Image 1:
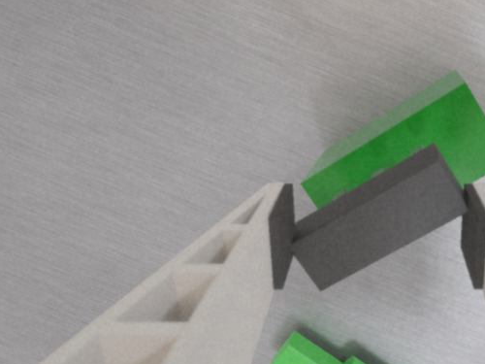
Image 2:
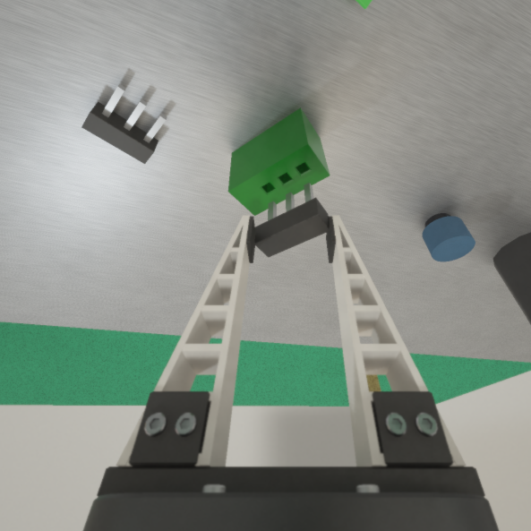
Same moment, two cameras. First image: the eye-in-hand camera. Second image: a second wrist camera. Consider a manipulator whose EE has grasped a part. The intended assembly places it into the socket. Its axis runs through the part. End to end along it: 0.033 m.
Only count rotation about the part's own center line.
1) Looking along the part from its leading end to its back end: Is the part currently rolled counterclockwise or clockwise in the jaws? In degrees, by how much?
clockwise, 31.8 degrees
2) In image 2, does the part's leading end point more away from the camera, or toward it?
away
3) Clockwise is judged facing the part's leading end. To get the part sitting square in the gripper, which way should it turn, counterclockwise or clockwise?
counterclockwise
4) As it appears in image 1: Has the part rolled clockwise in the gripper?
no
